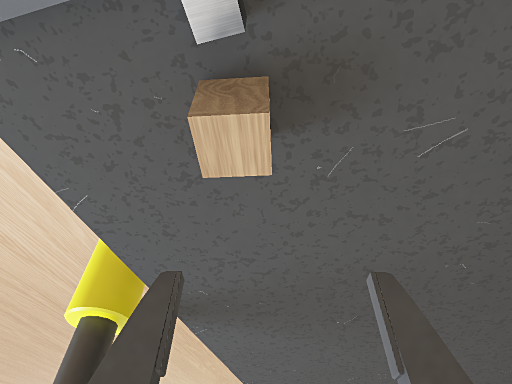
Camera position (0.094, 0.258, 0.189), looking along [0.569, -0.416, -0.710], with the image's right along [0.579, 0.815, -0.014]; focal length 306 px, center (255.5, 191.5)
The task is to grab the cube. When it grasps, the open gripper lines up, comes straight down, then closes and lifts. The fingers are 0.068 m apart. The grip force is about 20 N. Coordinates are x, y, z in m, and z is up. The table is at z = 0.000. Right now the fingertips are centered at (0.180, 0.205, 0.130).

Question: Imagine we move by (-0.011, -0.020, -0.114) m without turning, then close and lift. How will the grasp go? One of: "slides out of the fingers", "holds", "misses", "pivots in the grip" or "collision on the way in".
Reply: holds

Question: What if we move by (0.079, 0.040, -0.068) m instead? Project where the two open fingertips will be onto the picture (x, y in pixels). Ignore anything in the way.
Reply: (339, 212) and (450, 212)

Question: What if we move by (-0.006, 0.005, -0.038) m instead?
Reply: (198, 188) and (353, 188)
